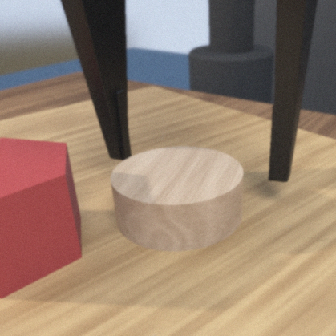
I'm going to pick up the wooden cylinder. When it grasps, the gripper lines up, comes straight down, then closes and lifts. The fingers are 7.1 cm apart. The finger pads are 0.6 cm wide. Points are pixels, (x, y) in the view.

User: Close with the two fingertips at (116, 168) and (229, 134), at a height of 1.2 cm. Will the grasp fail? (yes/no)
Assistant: yes
